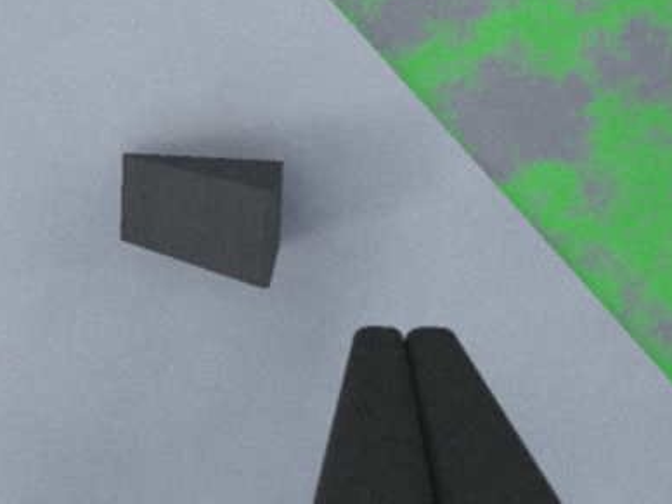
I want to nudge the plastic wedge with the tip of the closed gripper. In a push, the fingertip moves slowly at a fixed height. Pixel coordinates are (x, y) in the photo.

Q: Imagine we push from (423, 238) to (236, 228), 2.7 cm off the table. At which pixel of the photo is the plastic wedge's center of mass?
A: (218, 211)

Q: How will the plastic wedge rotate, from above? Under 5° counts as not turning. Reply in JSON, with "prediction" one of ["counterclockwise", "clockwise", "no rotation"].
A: {"prediction": "no rotation"}
